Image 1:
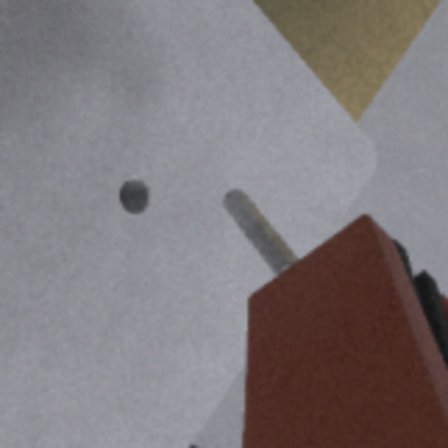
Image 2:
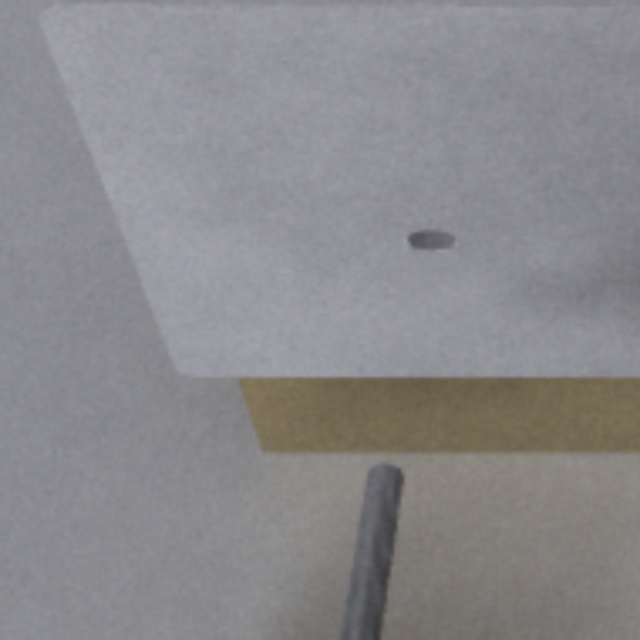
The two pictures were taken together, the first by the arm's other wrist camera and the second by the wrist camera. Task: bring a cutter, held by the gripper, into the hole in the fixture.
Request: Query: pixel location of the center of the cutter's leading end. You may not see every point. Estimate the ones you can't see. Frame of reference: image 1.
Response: (234, 200)

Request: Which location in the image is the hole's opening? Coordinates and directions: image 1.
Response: (135, 195)

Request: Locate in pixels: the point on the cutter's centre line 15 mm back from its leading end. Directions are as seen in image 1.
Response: (267, 242)

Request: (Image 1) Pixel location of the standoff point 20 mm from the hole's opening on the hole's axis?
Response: (222, 187)

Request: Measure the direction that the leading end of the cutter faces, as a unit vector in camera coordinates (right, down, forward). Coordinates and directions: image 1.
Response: [-0.25, -0.23, 0.94]

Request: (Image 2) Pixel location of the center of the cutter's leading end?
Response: (385, 475)

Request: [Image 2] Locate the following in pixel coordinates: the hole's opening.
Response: (431, 241)

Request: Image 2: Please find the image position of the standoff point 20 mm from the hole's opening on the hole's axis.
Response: (413, 472)

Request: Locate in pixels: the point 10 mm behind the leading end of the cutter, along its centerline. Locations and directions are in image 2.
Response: (371, 571)

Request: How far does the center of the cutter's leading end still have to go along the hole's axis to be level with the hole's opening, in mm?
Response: 20 mm

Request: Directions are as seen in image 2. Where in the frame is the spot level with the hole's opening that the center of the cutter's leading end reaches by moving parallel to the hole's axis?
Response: (406, 242)

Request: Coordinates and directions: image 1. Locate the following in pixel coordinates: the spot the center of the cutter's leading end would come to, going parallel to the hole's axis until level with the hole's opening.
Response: (146, 207)

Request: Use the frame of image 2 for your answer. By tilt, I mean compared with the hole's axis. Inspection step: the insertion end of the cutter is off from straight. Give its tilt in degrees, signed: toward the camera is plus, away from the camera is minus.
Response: -29°

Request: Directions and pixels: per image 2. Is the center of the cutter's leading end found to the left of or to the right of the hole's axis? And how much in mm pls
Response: 2 mm left
